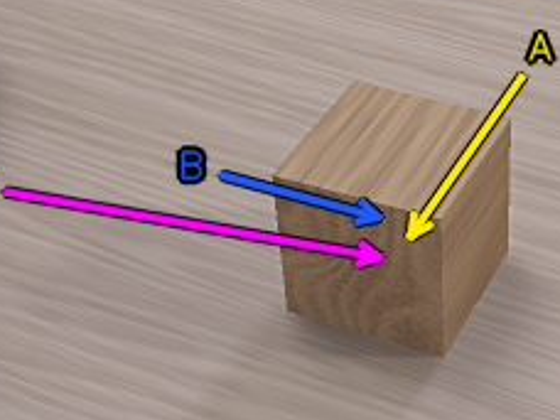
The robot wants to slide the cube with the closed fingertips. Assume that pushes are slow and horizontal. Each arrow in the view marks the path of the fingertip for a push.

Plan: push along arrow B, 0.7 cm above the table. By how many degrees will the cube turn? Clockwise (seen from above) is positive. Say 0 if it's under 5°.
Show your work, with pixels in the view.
The push goes from [223, 175] to [378, 217].
In the view, it goes mostly right.
The center of mass is at [397, 215]. Projected to the push's height, it's at [399, 250].
The push's line passes above the center of mass.
Pushing right, above the center of mass, turns it clockwise.
Answer: 23
